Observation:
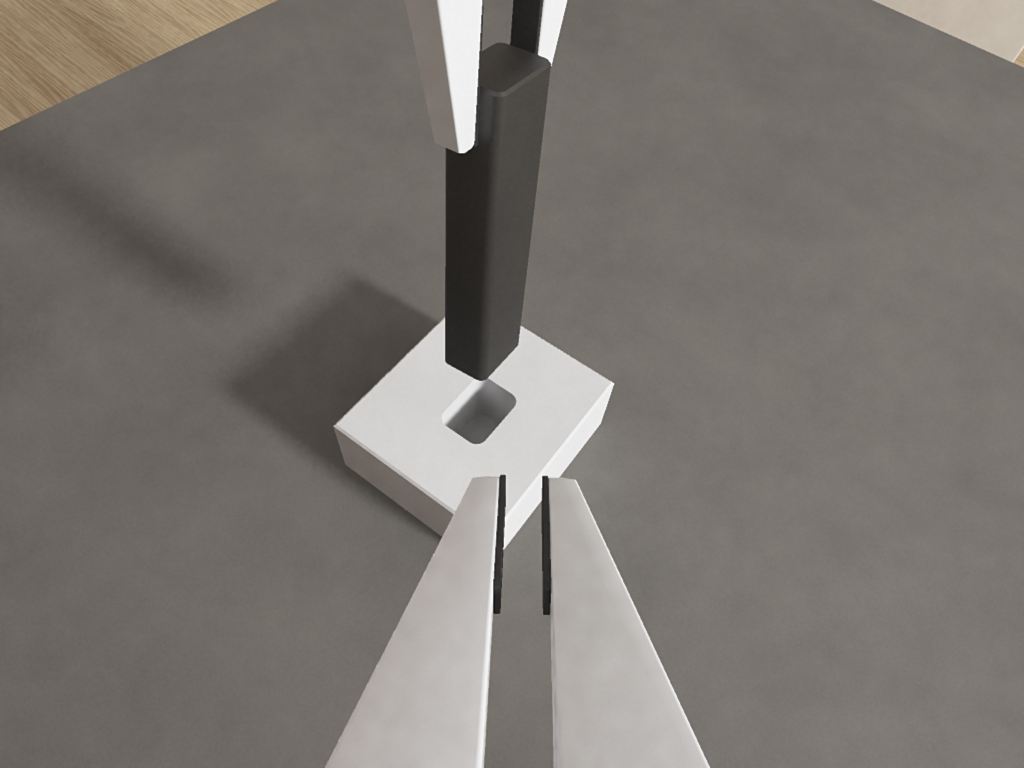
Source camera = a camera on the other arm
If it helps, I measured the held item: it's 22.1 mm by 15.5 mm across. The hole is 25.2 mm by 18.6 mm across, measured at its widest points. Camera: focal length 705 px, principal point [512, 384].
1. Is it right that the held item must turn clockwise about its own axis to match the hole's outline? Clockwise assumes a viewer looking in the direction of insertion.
Yes
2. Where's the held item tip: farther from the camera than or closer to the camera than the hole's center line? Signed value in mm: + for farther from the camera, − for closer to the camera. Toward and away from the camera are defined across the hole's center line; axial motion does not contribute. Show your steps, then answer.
Bottom at [482, 352], hole at [479, 409]
Gap along the axis ≈ 35.5 mm
Pushed straight in, it lands at [479, 409]
Its miss has a component of 0.1 px farther from the camera
Scale that way ≈ 2.41 px/mm
Offset = 0.1 / 2.41 = 0.0 mm
Answer: 0.0
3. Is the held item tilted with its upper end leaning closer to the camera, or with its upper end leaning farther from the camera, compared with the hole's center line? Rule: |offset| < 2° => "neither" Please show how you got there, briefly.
Bottom at [482, 352]
50 mm back along its center line: [490, 221]
If it were straight, that would be at [487, 240]
The difference has a component of 20.7 px farther from the camera
At about 2.8 px/mm, that's 20.7 / 2.8 = 7.4 mm
Its upper end leans asin(7.4 / 50) = 9° that way, so its bottom points closer to the camera
Answer: Farther
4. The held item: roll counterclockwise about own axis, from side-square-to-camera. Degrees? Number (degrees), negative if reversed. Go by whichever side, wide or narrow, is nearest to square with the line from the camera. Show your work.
Across its bottom, its midline runs from [464, 342] to [500, 362]
Square to the camera, that would run from [459, 351] to [504, 354]
So it's rolled about 32° clockwise
Answer: -32
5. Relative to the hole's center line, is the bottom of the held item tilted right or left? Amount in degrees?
Left, 1°
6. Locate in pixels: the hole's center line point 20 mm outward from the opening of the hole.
[480, 379]
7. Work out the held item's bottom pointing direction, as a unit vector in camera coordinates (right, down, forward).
[-0.07, 0.65, 0.75]
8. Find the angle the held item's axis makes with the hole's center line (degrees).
9°
